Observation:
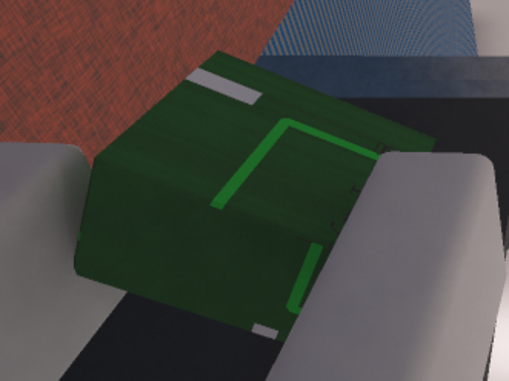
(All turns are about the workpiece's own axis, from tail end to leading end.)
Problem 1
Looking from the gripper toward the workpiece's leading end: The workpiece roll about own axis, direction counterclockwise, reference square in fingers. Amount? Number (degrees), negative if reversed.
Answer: -26
